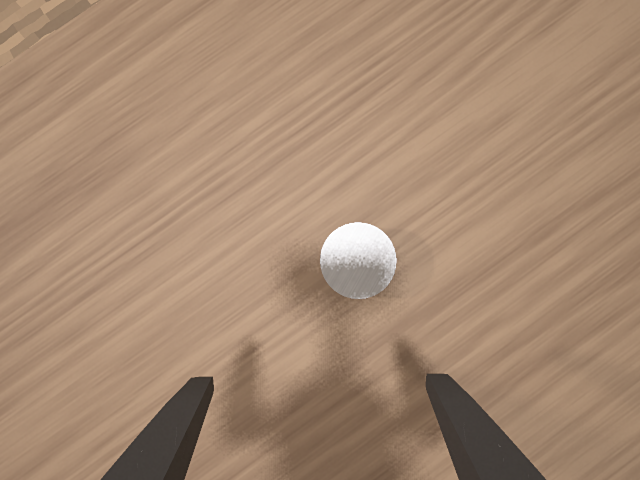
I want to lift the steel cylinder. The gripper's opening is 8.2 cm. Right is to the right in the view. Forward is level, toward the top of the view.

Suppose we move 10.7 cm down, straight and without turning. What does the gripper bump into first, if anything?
The table

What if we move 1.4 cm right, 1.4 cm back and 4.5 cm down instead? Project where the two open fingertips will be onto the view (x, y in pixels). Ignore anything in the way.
[265, 381] and [428, 379]
